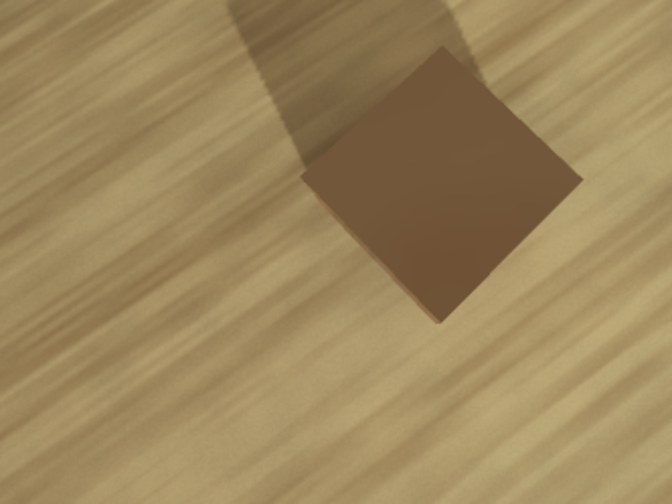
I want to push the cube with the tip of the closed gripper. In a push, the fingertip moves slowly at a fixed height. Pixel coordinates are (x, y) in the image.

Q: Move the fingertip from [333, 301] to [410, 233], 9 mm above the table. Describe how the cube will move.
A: It slides along with almost no turn.
